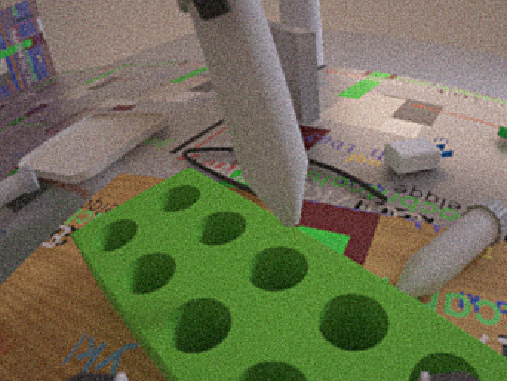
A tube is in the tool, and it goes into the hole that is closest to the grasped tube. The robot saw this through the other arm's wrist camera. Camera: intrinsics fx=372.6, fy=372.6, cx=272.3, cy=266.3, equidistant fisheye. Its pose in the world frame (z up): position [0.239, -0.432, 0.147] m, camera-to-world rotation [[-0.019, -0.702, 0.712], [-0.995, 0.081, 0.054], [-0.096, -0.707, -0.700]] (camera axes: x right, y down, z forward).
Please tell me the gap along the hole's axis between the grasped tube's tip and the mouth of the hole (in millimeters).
23.6
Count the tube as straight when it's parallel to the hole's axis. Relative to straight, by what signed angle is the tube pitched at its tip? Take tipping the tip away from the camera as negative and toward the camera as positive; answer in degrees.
+18°
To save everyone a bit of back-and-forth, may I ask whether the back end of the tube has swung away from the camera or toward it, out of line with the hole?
Away
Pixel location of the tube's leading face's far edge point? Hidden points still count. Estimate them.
(291, 221)
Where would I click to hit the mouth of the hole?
(277, 267)
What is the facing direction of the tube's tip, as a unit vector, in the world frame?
[-0.30, -0.18, -0.93]
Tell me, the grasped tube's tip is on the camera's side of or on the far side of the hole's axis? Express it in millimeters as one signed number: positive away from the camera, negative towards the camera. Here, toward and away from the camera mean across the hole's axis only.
-1.3
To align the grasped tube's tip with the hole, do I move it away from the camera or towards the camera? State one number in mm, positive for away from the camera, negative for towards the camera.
1.3
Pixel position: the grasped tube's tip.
(291, 223)
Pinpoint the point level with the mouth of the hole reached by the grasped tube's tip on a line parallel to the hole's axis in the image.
(295, 267)
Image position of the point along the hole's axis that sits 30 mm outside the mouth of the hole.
(270, 210)
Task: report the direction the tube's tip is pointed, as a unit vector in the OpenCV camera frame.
[0.28, 0.86, 0.43]
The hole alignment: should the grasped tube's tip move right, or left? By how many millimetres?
7.5 mm left
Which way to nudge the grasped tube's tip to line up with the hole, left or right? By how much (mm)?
7.5 mm left
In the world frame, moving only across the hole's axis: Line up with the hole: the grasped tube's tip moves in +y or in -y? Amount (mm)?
7.5 mm +y
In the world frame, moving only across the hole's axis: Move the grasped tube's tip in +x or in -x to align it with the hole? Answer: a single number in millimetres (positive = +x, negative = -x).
1.1
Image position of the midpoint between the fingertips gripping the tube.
(232, 22)
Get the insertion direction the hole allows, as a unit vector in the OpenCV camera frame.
[0.10, 0.71, 0.70]
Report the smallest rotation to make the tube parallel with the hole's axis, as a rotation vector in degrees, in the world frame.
[11, -18, 0]
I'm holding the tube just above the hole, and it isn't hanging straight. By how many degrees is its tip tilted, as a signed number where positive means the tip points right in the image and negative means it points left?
10°
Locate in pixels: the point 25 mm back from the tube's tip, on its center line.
(273, 161)
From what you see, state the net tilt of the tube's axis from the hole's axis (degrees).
21
